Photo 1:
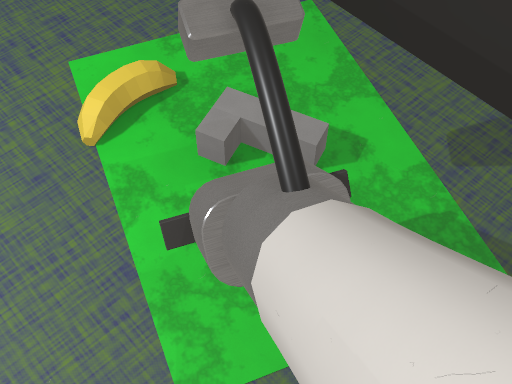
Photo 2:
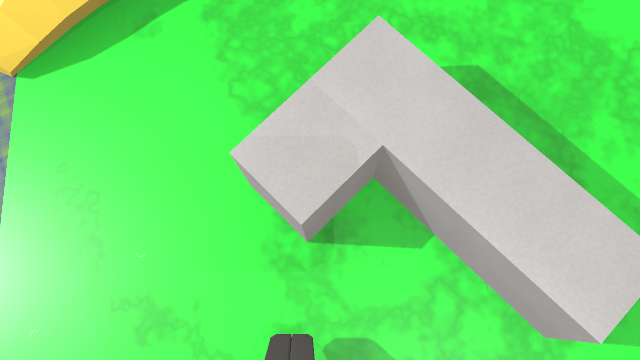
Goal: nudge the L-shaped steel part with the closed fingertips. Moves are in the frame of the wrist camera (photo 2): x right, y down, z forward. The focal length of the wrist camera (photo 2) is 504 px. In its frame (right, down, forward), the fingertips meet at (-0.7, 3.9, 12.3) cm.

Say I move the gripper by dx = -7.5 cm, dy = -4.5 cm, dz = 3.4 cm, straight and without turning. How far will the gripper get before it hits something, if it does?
About 5.5 cm

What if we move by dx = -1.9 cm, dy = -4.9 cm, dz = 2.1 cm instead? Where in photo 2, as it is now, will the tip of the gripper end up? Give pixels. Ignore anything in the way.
(230, 142)

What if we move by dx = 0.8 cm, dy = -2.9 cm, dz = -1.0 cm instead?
(325, 223)
